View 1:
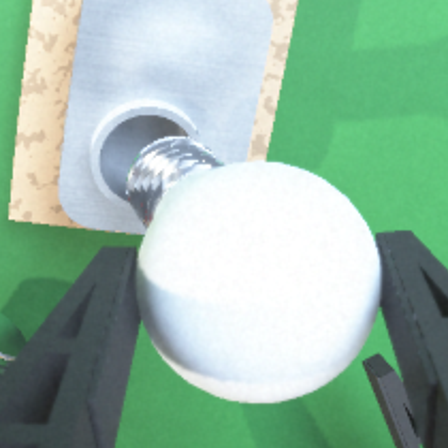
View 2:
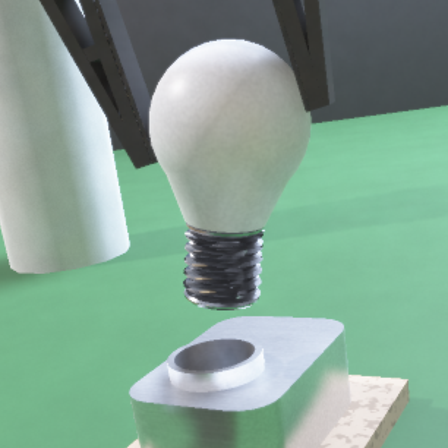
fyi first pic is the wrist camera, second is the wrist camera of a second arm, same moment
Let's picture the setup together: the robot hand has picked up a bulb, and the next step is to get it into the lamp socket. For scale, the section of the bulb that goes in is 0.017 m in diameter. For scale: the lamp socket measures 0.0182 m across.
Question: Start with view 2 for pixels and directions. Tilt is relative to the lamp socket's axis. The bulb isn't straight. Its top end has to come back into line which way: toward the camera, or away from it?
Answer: away
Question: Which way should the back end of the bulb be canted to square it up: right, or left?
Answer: It should be canted left.
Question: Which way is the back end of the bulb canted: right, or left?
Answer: It's canted right.
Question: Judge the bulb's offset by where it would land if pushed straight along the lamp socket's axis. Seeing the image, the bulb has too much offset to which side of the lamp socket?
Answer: The right
